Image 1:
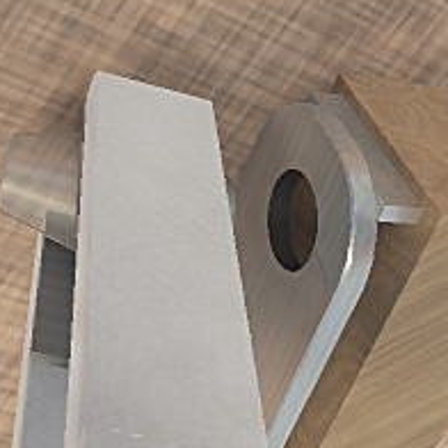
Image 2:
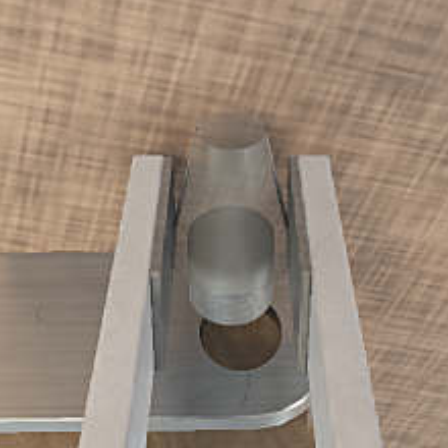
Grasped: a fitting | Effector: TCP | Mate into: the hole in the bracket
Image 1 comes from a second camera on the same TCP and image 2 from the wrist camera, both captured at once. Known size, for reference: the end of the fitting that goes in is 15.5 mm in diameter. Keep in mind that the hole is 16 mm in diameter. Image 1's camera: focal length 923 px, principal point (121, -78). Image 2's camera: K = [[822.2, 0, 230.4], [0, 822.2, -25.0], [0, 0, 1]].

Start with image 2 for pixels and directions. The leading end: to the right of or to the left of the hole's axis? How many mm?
left, 1.7 mm
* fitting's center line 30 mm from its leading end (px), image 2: (230, 156)
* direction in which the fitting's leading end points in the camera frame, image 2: [0.00, 0.93, 0.38]
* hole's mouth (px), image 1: (291, 219)

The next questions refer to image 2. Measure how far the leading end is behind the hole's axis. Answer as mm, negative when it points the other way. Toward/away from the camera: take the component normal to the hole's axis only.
-0.5
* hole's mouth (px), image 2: (240, 330)
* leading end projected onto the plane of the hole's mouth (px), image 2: (232, 333)
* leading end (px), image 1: (218, 224)
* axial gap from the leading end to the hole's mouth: 12.7 mm
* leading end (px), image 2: (230, 294)
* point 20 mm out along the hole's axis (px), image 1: (178, 210)
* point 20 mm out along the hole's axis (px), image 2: (239, 267)
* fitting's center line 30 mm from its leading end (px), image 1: (36, 178)

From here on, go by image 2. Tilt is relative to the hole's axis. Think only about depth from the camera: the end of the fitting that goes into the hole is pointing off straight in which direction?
Toward the camera

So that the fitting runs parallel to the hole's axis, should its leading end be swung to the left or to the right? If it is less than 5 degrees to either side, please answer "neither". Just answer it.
neither
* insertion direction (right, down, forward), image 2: [0.02, 0.82, 0.58]
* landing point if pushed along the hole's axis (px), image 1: (289, 229)

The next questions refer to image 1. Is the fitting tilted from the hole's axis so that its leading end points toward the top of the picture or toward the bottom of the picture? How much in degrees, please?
down, 9 degrees

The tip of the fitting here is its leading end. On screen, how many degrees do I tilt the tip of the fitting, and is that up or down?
9°, up
